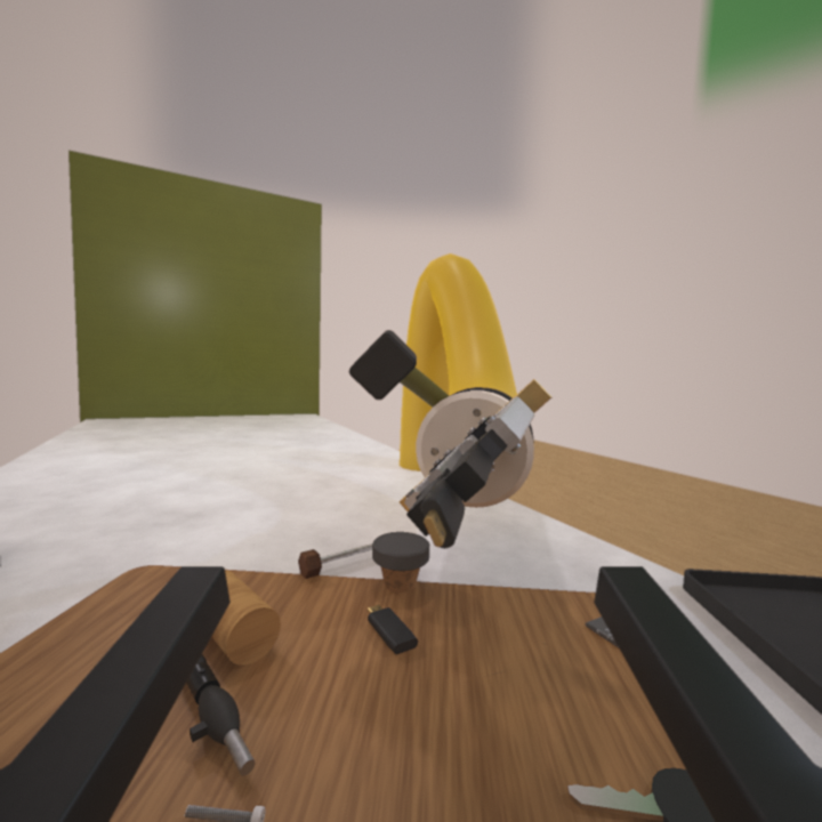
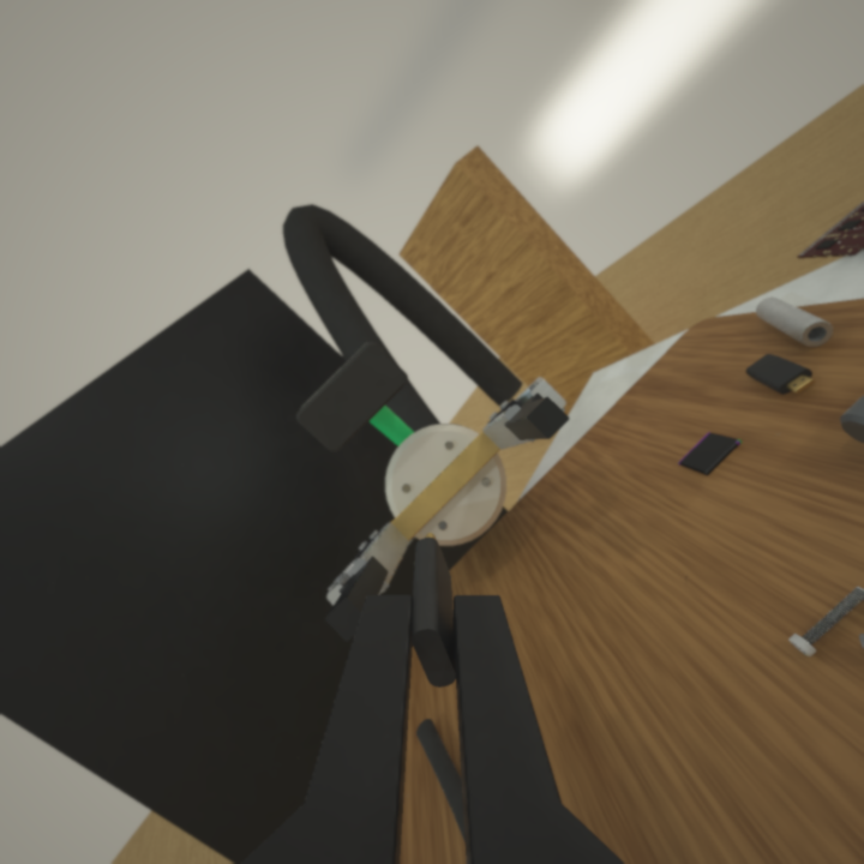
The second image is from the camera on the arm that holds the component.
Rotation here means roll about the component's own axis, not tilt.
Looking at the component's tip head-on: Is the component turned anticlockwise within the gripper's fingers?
No

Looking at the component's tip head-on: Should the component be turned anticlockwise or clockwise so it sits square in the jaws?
Anticlockwise
